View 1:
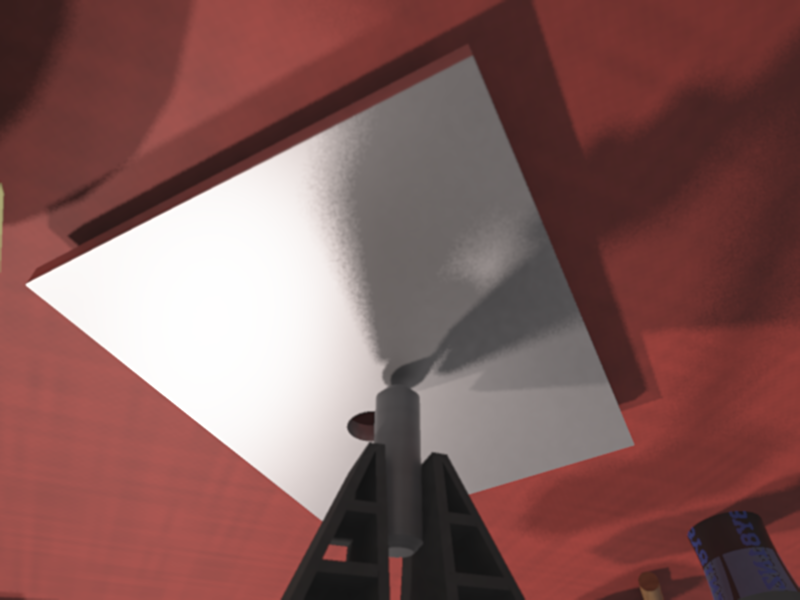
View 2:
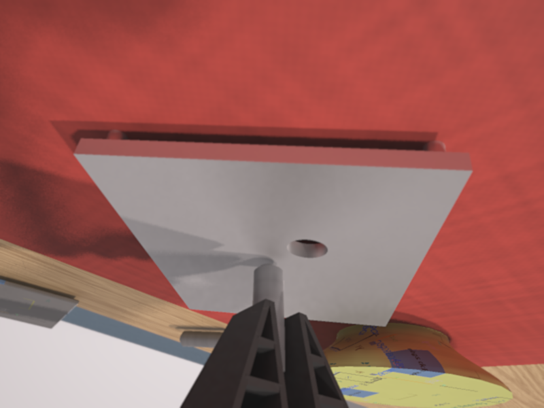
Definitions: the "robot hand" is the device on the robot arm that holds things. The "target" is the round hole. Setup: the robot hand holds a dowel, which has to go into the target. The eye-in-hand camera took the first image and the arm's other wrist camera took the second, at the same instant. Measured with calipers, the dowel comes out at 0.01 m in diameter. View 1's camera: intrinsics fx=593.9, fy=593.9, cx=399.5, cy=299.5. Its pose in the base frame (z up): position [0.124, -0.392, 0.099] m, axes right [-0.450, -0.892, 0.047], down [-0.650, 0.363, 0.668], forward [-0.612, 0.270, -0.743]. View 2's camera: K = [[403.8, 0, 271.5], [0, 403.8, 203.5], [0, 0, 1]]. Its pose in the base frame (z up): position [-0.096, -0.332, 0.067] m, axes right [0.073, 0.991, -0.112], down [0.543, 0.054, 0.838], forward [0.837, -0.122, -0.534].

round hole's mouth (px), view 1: [372, 426]
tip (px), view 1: [398, 391]
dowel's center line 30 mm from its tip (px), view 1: [396, 526]
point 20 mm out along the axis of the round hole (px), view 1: [373, 501]
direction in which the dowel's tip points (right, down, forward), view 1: [0.01, -0.77, 0.63]
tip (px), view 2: [268, 268]
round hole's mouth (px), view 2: [307, 249]
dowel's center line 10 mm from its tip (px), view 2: [268, 295]
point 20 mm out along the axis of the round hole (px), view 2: [302, 312]
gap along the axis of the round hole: 2.4 mm
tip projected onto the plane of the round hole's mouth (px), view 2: [269, 261]
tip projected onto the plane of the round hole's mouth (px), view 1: [397, 383]

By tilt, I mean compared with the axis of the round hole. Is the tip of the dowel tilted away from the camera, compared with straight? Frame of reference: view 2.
Yes

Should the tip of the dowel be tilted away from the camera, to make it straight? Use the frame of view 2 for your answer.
No

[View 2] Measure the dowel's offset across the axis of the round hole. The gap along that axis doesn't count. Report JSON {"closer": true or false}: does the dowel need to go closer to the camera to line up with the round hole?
{"closer": true}

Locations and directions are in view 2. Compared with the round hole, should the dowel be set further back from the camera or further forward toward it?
Further forward

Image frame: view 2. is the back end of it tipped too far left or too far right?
right

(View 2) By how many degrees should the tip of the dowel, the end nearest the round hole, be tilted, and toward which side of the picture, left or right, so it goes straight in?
6° to the right

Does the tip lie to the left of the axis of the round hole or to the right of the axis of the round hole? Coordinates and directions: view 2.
left

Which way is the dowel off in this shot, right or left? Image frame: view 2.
It's off to the left.
